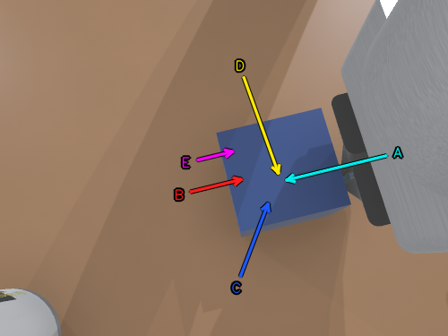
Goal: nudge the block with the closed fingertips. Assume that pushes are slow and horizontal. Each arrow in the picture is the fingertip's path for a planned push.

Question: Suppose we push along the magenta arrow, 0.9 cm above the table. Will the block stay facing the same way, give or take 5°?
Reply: No

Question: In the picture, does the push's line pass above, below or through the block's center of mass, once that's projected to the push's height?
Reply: Above it

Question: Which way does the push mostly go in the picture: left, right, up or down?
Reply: right

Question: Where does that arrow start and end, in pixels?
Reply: From (197, 160) to (232, 151)
